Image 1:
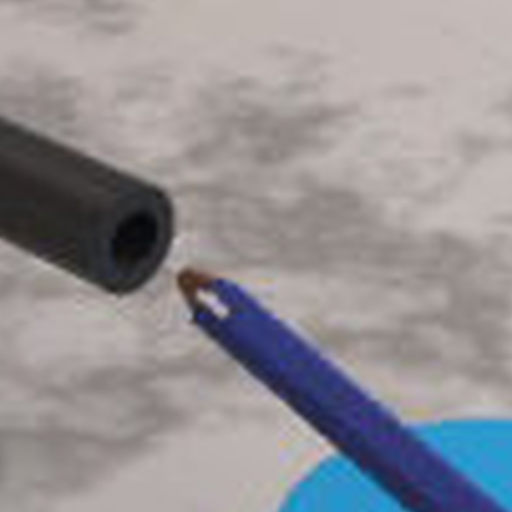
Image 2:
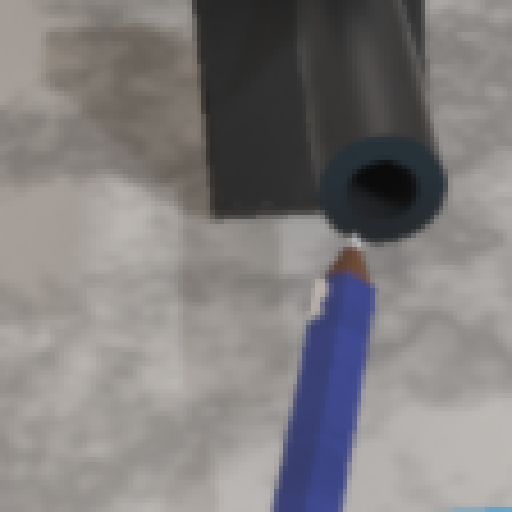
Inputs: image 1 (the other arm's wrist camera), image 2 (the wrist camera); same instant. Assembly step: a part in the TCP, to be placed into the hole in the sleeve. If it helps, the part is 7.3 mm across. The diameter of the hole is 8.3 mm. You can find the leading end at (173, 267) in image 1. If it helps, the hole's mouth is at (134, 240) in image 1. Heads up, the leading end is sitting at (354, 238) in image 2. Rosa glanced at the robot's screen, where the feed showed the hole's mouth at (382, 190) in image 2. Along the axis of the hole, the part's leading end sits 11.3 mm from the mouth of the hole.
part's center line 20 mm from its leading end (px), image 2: (331, 372)
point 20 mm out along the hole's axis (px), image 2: (402, 300)
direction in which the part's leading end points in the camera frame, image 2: [0.19, -0.65, 0.73]
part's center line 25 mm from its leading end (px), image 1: (290, 368)
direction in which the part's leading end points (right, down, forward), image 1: [-0.51, -0.54, 0.67]
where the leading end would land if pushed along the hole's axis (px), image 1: (110, 237)
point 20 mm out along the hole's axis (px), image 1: (247, 293)
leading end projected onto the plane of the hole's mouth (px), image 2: (345, 178)

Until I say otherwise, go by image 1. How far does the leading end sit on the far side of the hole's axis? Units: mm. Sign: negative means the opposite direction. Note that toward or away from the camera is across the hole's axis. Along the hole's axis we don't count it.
-4.6

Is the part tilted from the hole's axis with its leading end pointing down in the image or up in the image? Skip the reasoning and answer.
up

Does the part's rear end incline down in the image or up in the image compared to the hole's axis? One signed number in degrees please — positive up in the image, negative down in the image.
-11

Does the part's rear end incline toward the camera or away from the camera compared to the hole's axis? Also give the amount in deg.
6° toward

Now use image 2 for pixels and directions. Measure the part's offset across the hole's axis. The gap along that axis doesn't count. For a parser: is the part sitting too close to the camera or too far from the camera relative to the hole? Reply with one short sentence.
It is too close to the camera.

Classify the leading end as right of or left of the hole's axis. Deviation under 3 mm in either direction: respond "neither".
left
